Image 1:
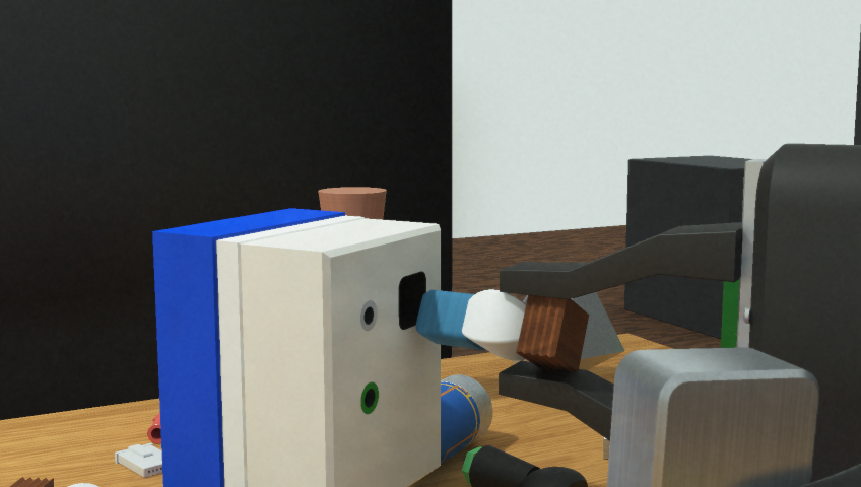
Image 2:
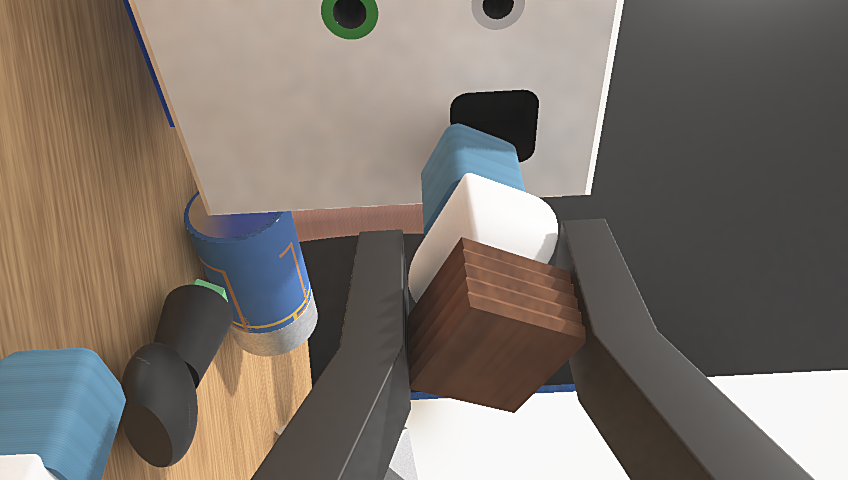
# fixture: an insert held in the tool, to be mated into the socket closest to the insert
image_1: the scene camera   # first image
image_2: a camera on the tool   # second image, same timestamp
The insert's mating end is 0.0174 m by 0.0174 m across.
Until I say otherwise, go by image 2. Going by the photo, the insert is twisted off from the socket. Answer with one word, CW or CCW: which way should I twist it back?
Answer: CCW
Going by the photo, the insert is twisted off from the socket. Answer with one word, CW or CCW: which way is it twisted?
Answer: CW
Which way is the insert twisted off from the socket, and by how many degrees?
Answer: Clockwise, 27°
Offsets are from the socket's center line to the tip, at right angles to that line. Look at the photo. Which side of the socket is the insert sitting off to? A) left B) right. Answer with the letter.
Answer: A
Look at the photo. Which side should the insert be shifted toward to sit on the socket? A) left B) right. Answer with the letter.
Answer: B
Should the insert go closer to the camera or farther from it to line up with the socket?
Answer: Closer
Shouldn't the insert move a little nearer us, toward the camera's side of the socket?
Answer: Yes
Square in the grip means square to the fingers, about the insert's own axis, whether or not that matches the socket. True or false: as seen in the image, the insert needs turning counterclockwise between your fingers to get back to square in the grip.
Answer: True
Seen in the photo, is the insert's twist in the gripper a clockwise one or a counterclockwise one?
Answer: It's a clockwise twist.
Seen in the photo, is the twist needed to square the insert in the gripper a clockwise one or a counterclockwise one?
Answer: It's a counterclockwise twist.
